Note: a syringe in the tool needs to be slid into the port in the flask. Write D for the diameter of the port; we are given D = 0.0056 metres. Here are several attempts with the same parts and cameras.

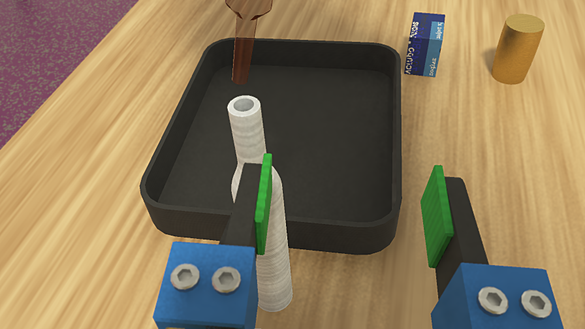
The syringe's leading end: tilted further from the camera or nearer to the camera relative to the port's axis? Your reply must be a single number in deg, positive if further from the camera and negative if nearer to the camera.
-0.7
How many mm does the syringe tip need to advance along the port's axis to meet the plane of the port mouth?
2.1 mm

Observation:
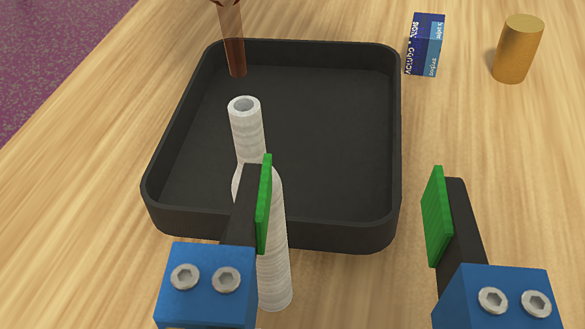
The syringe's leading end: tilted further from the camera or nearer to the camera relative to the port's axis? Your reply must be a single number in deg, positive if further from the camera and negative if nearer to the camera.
0.0
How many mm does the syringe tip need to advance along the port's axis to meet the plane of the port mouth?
10.3 mm

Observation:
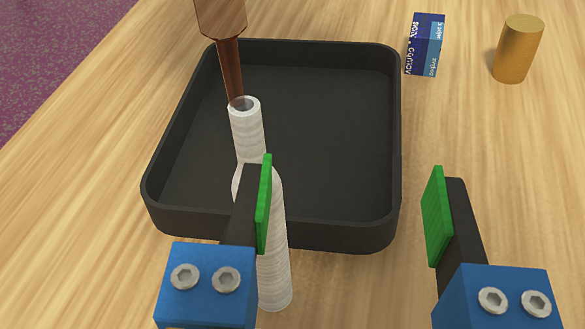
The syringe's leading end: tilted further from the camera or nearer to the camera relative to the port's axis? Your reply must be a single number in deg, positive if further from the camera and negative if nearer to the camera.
-2.4
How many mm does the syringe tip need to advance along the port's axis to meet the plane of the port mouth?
0.2 mm

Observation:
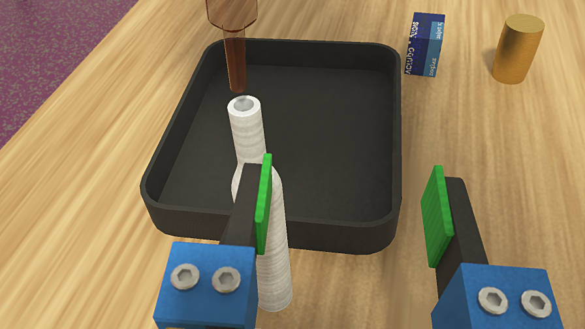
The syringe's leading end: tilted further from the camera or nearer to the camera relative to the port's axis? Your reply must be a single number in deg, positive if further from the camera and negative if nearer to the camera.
+6.7
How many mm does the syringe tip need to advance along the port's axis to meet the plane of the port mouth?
4.3 mm

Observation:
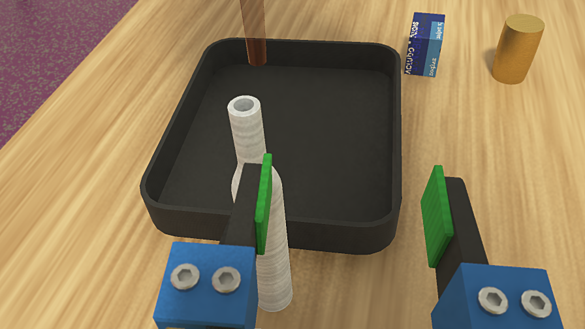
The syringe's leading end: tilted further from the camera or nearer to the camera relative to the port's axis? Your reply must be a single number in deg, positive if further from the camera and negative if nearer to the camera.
+2.0
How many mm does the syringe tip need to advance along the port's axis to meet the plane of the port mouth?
16.3 mm

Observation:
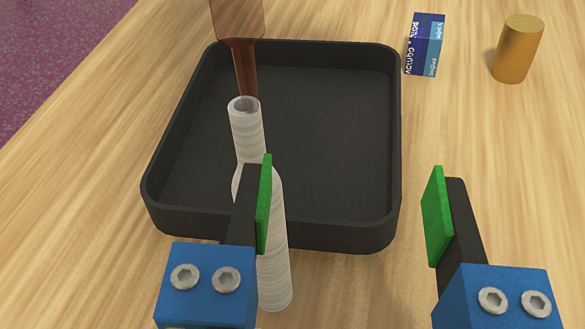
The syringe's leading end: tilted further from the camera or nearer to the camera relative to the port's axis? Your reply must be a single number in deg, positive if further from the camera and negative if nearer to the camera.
0.0
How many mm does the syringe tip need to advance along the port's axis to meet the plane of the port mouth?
1.4 mm

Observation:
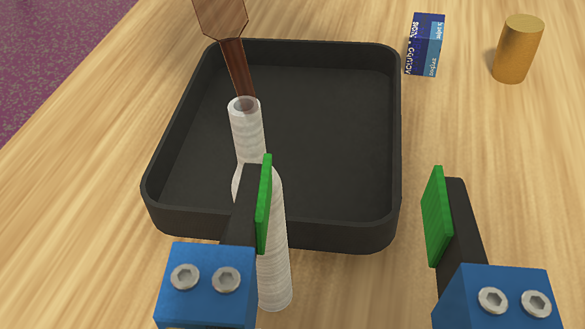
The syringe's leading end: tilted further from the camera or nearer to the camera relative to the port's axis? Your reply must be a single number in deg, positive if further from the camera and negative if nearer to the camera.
-15.4
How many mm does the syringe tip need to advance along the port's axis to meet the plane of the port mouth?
1.4 mm

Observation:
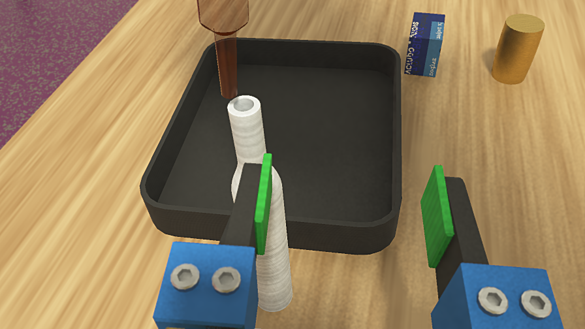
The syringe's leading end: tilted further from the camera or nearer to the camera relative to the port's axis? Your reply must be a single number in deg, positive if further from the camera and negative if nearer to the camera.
+3.2
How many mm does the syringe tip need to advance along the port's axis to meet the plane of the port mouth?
3.2 mm
